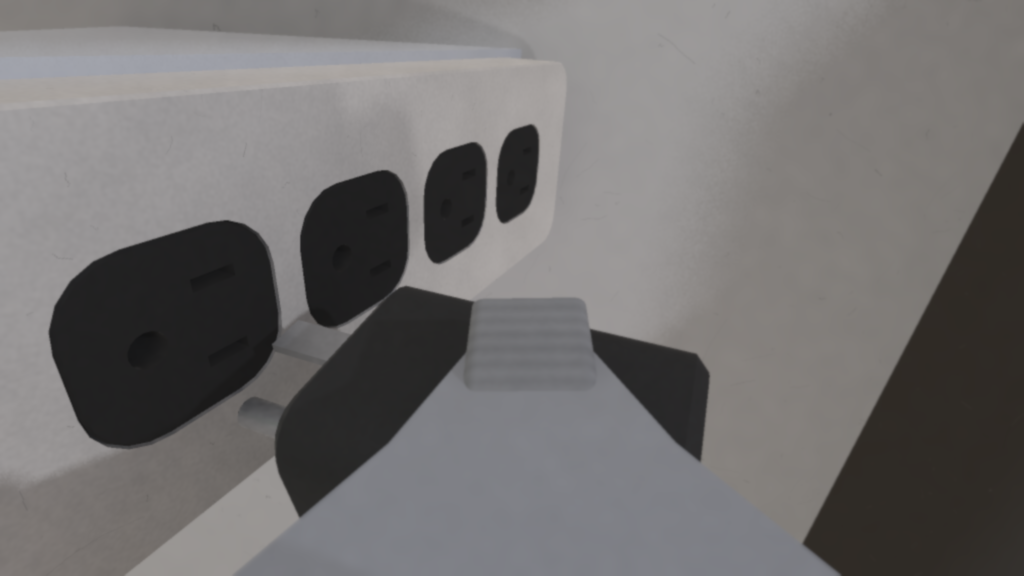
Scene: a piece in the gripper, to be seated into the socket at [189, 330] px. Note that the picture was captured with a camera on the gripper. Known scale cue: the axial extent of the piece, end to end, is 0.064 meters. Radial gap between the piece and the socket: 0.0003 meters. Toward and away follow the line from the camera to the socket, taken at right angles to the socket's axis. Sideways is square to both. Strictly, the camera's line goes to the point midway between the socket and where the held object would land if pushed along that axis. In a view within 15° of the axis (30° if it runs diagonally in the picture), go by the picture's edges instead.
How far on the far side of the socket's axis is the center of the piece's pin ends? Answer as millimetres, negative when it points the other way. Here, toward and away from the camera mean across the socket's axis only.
14.5
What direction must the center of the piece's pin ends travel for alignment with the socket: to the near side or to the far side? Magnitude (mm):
near side, 14.5 mm
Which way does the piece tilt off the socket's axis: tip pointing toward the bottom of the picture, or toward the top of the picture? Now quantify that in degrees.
down, 4 degrees
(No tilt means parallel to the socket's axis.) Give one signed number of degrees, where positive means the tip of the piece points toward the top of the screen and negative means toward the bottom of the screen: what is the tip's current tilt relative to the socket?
-4
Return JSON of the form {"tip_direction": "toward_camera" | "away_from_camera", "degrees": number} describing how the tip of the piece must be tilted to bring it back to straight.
{"tip_direction": "away_from_camera", "degrees": 3}
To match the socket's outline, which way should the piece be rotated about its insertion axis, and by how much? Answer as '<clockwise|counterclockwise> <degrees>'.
clockwise 11
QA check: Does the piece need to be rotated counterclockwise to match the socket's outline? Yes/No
No
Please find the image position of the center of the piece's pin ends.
[273, 384]
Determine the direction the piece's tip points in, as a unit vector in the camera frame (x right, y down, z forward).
[-0.93, -0.21, 0.29]
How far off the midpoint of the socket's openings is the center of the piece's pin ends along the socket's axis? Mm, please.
5.3 mm
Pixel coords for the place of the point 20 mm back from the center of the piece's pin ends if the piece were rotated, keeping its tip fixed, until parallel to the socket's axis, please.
[373, 426]
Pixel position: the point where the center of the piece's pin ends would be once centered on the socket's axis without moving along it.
[215, 341]
